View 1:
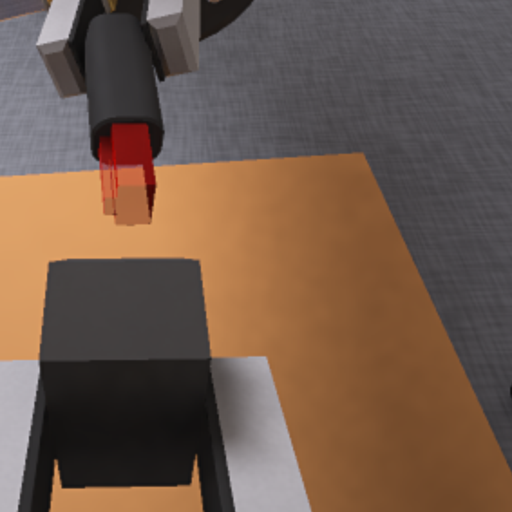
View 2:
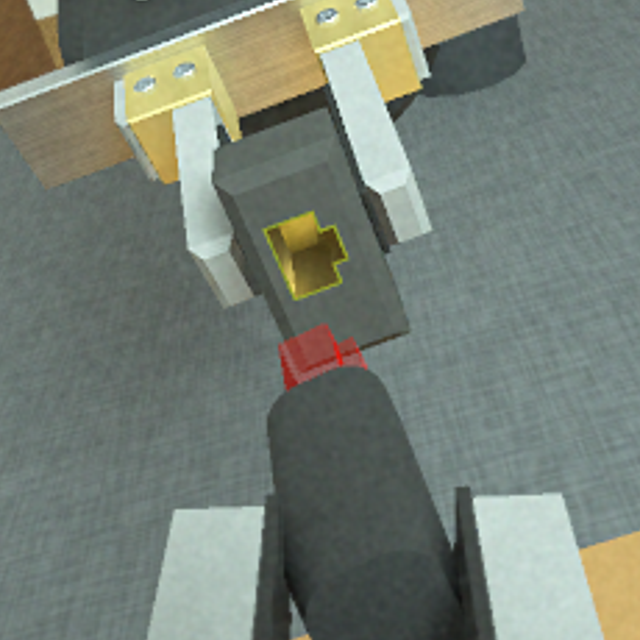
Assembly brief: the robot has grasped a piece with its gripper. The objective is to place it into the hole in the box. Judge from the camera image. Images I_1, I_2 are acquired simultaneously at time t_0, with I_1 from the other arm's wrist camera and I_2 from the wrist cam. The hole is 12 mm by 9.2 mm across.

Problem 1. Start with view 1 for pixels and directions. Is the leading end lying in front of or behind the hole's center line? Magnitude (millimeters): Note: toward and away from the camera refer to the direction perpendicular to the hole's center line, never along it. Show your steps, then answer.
View 1: leading end at (135, 206), hole at (133, 314)
View 2: leading end at (321, 370), hole at (303, 256)
Let g be the gap along the axis, d the offset away from view 1's camera, and s the offset to the right in view 1
s ≈ 0.7 mm
In view 1 it looks 18.6 mm out along the axis: 0.83 g - 0.56 d = 18.6
In view 2 it looks 14.6 mm out along the axis: 0.44 g + 0.87 d + 0.19 s = 14.6
Solving: g = 25.1 mm, d = 3.9 mm
Answer: Behind, 3.9 mm
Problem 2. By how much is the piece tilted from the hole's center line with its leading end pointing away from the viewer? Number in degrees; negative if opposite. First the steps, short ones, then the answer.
Leading end at (135, 206)
30 mm back along its center line: (121, 90)
If it were straight, that would be at (132, 103)
The difference has a component of 14.5 px toward the viewer
At about 3.85 px/mm, that's 14.5 / 3.85 = 3.8 mm
Its rear end leans asin(3.8 / 30) = 7° that way, so its leading end points away from the viewer
Answer: 7
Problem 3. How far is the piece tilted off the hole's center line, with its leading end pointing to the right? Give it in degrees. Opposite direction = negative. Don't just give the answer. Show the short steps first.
Leading end at (135, 206)
30 mm back along its center line: (121, 90)
If it were straight, that would be at (132, 103)
The difference has a component of 10.9 px to the left
At about 4.78 px/mm, that's 10.9 / 4.78 = 2.3 mm
Its rear end leans asin(2.3 / 30) = 4° that way, so its leading end points to the right
Answer: 4
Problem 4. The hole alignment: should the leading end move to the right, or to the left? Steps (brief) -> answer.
Leading end at (135, 206), hole at (133, 314)
Gap along the axis ≈ 25.1 mm
Pushed straight in, it lands at (138, 329)
Its miss has a component of 4.5 px to the right
Scale that way ≈ 6.83 px/mm
Offset = 4.5 / 6.83 = 0.7 mm
Answer: Left
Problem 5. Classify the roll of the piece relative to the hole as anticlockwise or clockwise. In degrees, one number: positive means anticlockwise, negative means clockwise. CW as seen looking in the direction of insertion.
3
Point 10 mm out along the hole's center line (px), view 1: (132, 260)
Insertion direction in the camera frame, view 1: [0.02, 0.68, -0.73]
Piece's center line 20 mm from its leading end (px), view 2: (340, 448)
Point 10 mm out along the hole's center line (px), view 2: (307, 288)
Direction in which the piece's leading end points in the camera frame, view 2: [-0.16, -0.25, 0.96]
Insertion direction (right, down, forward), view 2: [-0.13, -0.38, 0.92]
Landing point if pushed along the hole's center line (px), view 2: (307, 279)
